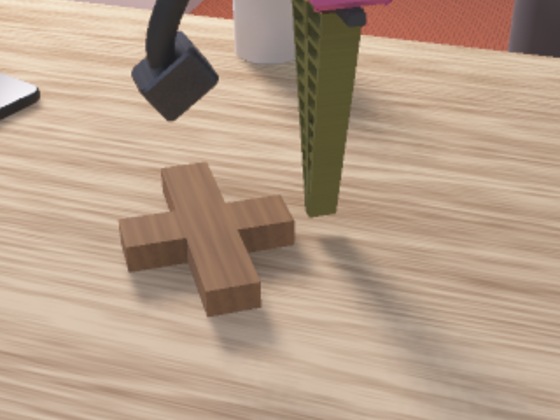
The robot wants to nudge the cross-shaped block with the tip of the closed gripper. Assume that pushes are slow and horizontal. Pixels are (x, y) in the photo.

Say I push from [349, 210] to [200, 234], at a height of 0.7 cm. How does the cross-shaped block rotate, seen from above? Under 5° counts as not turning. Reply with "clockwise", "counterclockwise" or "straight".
straight
